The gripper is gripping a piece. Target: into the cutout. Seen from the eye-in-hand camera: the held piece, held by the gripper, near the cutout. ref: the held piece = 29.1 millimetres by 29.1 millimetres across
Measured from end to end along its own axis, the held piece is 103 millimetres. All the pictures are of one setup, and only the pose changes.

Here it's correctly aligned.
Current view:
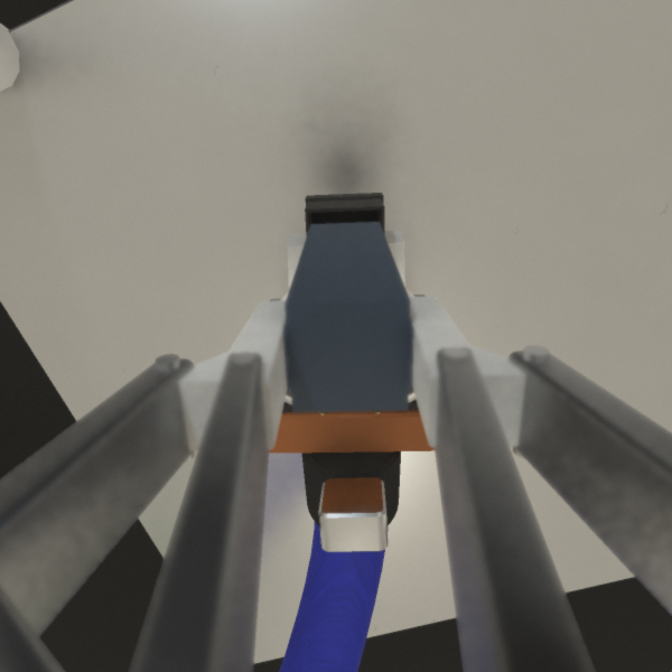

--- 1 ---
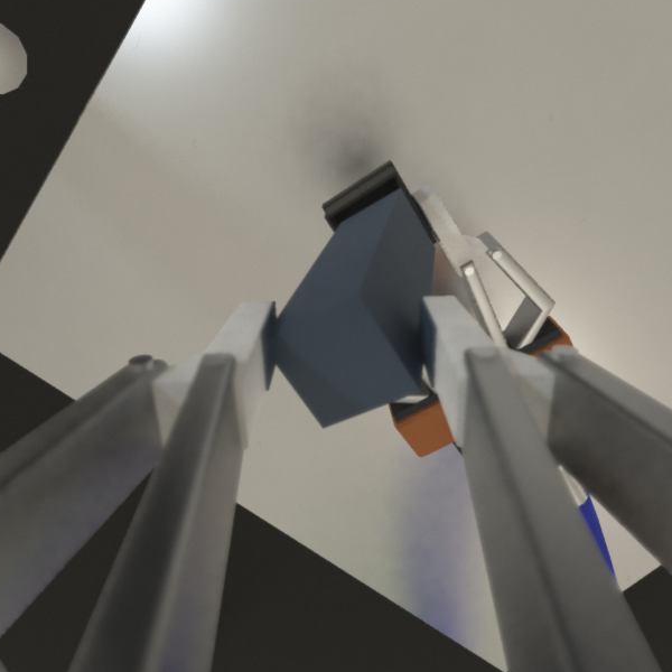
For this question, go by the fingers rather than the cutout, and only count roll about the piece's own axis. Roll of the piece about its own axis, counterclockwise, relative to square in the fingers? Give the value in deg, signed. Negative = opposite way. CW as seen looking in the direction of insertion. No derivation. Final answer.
31
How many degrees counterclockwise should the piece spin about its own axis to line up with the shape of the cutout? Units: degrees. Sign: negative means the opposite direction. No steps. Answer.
0
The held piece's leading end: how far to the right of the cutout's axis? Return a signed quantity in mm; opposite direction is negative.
2.0
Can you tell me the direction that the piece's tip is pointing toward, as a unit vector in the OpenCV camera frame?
[0.23, -0.45, 0.86]

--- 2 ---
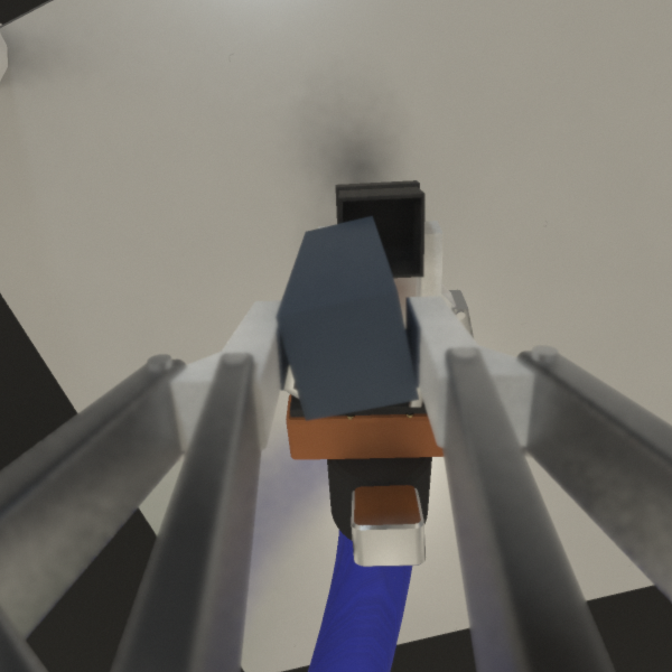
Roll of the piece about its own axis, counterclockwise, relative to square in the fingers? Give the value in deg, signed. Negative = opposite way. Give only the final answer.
11
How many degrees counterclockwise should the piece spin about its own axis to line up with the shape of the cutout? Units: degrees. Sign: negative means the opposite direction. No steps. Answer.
-10
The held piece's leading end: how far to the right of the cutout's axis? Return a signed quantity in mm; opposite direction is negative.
-15.4
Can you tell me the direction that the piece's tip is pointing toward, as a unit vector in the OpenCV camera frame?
[0.04, -0.35, 0.93]

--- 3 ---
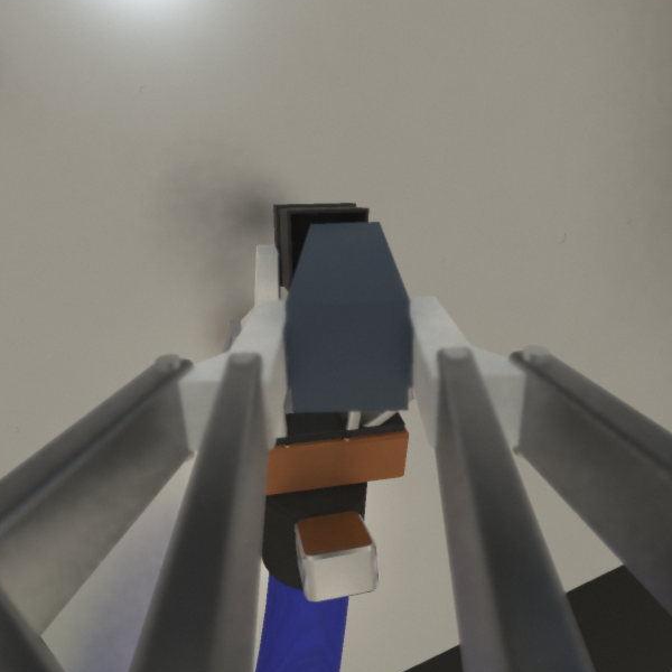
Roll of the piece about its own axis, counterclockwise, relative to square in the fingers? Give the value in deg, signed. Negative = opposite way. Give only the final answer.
0
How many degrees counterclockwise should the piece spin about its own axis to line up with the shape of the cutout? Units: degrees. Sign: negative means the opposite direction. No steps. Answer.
-2
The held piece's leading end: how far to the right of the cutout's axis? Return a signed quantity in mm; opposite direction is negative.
6.2
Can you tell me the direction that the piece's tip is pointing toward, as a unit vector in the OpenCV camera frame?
[0.04, -0.35, 0.93]

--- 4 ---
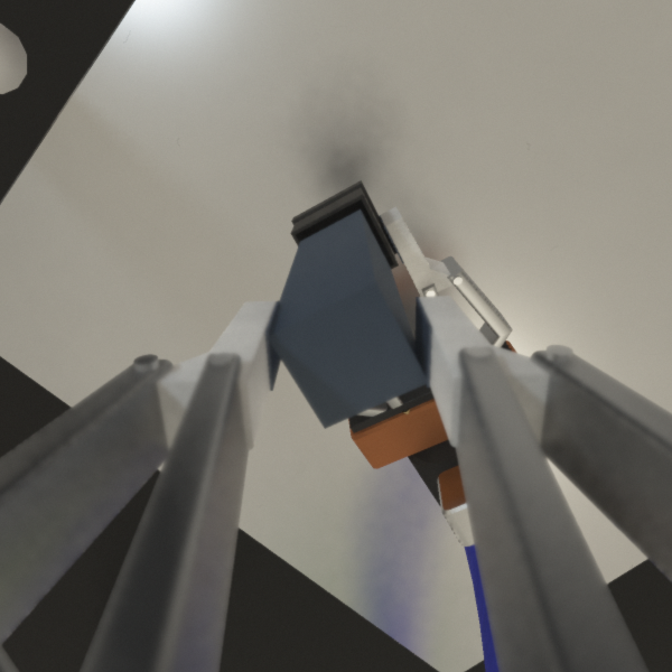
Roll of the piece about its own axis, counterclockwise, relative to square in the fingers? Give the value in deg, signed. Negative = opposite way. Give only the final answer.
26
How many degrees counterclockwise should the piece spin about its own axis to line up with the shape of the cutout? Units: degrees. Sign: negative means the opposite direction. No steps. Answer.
0
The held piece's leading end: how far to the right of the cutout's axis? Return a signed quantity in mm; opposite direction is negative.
0.2
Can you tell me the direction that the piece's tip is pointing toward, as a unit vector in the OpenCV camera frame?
[0.04, -0.36, 0.93]

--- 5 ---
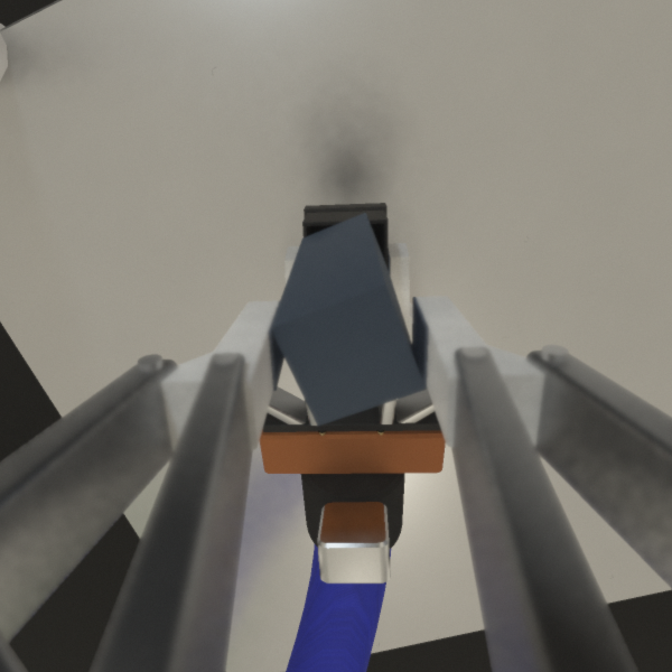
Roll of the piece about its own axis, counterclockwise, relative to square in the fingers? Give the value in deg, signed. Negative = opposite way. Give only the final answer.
20
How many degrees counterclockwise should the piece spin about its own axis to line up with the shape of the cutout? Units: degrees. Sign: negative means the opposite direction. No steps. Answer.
-20
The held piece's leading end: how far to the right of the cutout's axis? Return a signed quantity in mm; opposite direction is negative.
0.1
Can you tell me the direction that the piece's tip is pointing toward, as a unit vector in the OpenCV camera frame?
[0.04, -0.35, 0.93]

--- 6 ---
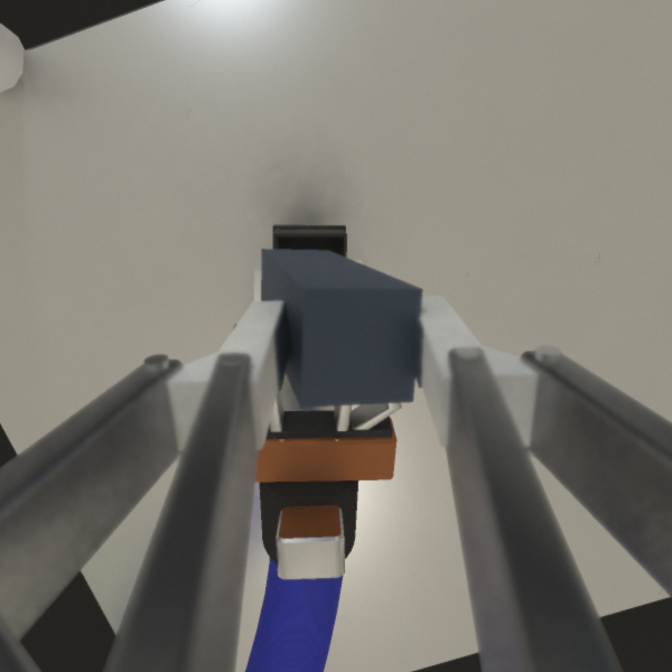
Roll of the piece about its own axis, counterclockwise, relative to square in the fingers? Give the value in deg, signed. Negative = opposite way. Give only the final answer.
-5
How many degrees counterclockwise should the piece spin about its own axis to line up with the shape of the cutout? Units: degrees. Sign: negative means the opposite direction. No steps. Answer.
2
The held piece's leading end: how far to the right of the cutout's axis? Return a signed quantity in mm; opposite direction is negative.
-7.2
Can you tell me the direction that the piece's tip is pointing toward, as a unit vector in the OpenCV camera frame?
[-0.21, -0.22, 0.95]

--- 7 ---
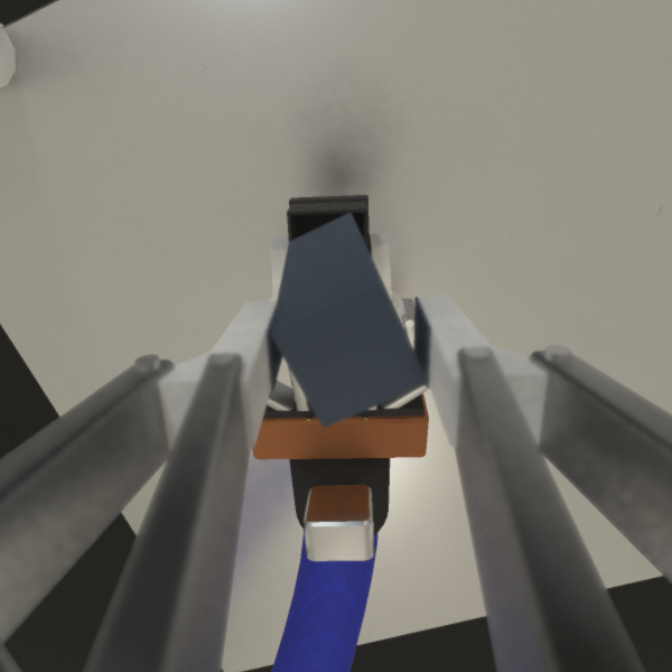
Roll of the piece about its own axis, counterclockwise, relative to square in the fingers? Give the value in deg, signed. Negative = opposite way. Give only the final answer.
23
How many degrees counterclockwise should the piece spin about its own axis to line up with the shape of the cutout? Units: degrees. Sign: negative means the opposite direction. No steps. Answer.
-23
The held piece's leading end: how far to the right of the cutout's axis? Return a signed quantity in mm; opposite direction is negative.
2.7
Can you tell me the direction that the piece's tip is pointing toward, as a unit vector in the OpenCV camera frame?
[-0.02, -0.35, 0.94]
